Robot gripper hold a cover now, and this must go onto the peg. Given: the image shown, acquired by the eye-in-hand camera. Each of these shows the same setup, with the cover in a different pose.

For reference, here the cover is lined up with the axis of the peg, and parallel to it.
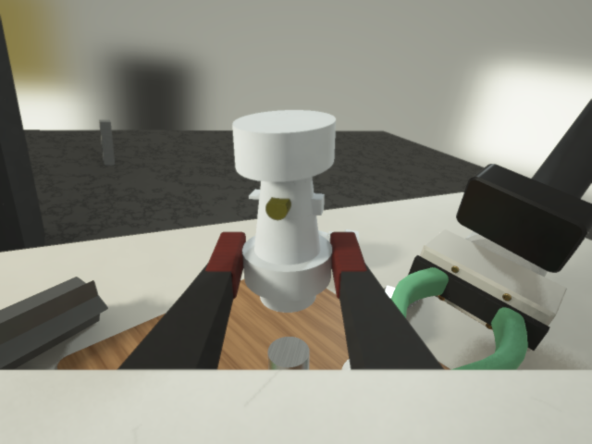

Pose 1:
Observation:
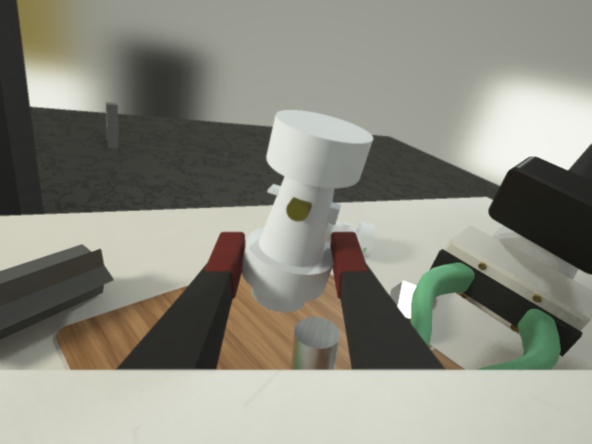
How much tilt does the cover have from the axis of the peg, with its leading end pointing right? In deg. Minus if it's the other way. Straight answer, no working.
-10
